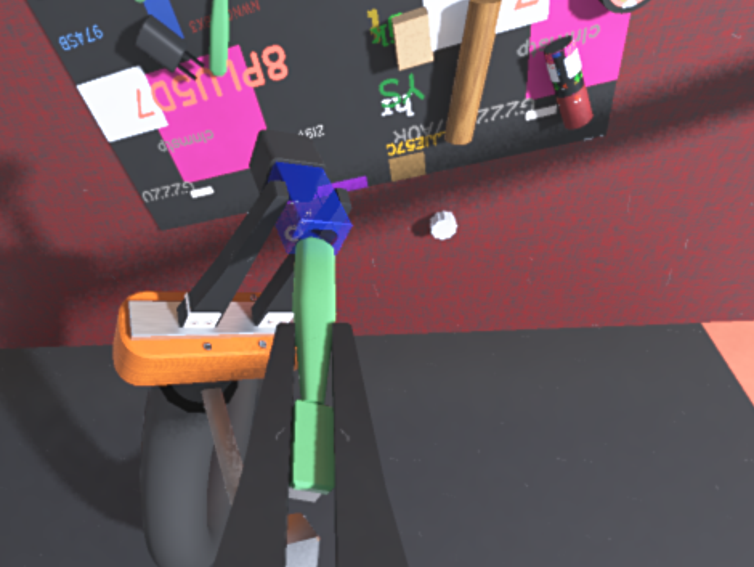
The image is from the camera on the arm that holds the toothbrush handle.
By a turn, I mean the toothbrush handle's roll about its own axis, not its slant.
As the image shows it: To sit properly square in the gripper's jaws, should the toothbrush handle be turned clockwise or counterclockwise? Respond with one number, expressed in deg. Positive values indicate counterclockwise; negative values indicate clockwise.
+18
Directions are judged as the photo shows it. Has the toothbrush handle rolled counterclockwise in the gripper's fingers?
no
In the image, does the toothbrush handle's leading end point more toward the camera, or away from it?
away
